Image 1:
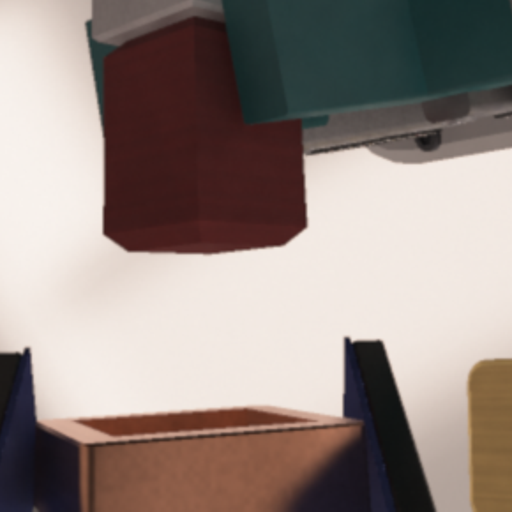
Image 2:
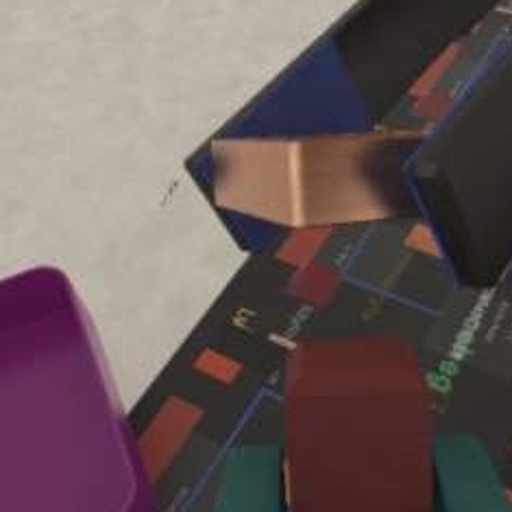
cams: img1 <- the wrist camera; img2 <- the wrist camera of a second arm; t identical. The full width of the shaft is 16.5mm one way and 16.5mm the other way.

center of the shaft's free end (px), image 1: [205, 249]
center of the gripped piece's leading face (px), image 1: [188, 420]
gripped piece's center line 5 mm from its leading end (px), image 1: [189, 474]
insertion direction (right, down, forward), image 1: [-0.03, -0.95, 0.32]
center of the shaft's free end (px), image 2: [352, 353]
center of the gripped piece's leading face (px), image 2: [356, 205]
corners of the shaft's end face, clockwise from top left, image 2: [302, 341], [397, 336], [410, 367], [301, 373]
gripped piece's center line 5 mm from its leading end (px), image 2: [355, 164]
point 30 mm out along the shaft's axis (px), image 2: [344, 98]
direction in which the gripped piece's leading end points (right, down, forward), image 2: [0.03, 0.97, 0.23]
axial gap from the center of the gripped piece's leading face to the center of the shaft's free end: 0.0174 m
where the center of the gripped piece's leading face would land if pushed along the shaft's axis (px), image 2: [361, 343]
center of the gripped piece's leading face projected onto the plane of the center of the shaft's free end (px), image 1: [184, 247]

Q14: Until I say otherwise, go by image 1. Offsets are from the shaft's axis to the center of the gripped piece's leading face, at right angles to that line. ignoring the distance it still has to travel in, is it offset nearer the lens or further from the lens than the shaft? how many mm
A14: nearer the lens, 3.8 mm

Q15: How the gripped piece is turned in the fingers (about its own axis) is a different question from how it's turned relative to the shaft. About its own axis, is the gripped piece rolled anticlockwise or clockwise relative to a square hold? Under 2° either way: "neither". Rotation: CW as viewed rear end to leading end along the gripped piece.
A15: clockwise

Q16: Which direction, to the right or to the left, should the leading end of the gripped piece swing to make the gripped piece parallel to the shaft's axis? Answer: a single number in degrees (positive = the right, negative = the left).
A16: 0

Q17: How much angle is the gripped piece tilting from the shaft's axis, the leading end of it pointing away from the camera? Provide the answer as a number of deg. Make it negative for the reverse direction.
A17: 0

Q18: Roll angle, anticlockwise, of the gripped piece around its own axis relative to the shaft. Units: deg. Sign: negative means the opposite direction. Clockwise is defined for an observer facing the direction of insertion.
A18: 24

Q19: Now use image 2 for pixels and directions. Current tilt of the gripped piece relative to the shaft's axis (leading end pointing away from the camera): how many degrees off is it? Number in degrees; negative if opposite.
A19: 0
